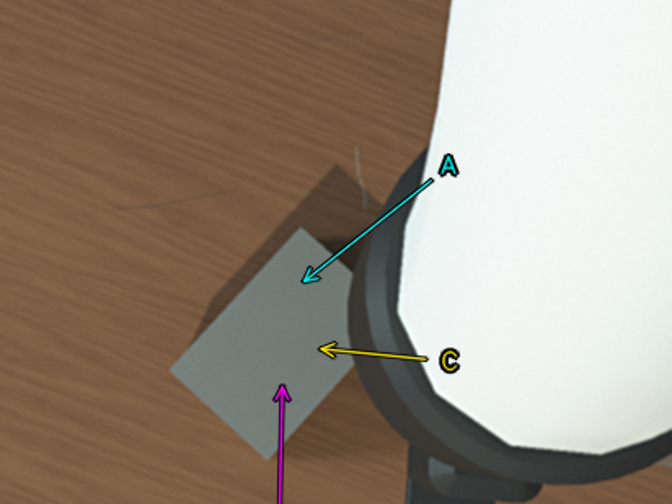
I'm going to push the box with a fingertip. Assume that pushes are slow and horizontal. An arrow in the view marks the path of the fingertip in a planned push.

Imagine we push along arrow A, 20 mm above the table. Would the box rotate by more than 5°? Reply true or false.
true
